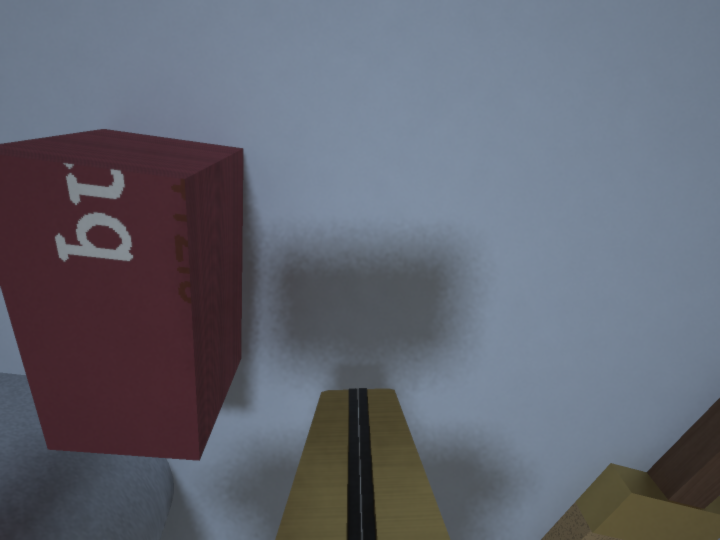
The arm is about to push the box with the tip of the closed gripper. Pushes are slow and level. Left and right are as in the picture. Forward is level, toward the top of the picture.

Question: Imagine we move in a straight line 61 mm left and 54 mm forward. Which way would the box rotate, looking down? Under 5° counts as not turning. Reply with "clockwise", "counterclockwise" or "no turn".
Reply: counterclockwise

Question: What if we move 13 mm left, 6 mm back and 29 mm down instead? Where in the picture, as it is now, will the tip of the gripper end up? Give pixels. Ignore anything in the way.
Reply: (315, 348)

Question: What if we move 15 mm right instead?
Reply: (415, 397)
